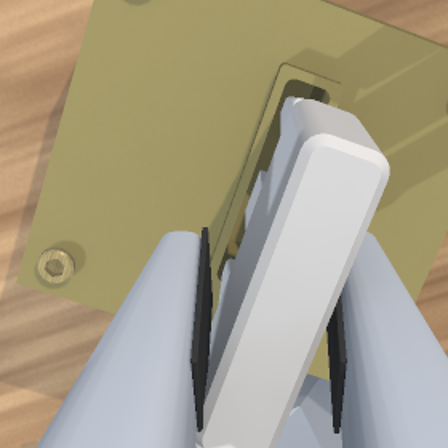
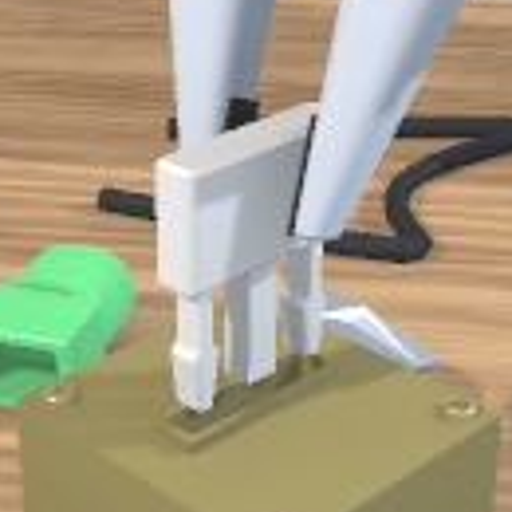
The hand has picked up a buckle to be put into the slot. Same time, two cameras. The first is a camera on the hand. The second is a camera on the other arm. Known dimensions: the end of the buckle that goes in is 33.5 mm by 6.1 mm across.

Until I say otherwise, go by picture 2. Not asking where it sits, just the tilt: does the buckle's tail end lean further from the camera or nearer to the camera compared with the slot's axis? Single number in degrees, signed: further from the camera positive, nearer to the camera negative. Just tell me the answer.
0
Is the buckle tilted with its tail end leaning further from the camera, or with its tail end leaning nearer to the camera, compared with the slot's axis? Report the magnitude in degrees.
0°
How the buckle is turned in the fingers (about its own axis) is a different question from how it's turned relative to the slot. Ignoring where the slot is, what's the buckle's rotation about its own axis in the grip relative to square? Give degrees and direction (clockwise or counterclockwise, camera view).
20° clockwise
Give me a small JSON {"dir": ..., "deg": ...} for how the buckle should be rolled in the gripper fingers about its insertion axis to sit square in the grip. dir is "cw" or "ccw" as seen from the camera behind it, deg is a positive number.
{"dir": "ccw", "deg": 20}
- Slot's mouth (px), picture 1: (271, 189)
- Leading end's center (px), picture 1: (271, 195)
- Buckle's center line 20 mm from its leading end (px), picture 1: (276, 236)
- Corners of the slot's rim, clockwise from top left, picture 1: (288, 76), (332, 92), (256, 292), (214, 279)
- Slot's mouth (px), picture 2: (249, 390)
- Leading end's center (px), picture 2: (249, 373)
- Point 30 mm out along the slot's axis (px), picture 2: (250, 239)
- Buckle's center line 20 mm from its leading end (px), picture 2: (251, 273)
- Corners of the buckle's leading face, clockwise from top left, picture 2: (175, 398), (295, 337), (319, 349), (200, 412)
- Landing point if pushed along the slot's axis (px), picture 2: (249, 390)
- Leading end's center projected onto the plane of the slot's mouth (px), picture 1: (270, 189)
